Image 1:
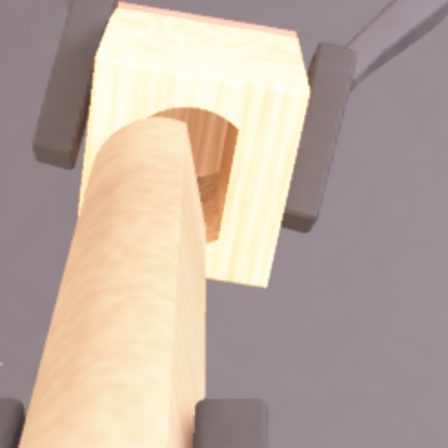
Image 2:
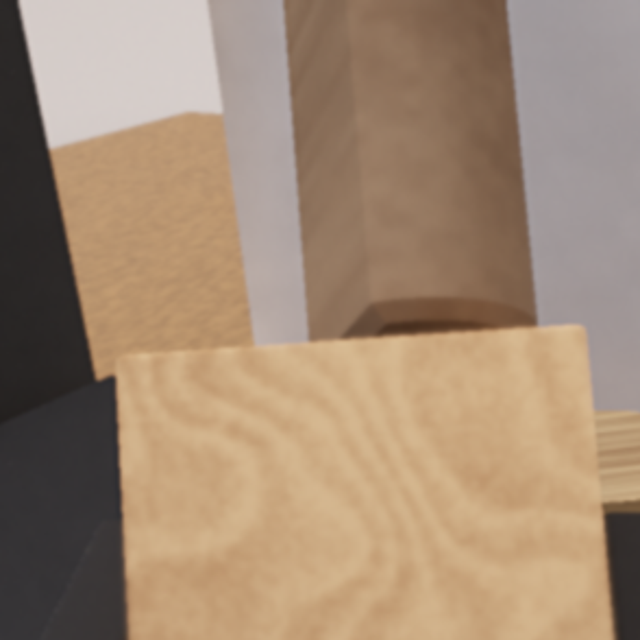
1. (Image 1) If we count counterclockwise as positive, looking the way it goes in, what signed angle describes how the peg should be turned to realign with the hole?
-20°
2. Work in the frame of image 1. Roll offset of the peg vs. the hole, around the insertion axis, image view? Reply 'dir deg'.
ccw 20
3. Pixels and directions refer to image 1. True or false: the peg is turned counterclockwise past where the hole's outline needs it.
True
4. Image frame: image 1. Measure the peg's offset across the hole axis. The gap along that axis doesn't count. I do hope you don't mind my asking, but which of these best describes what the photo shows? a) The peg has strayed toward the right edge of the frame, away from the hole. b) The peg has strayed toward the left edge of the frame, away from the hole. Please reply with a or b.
b
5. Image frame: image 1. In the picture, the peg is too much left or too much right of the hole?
Too much left
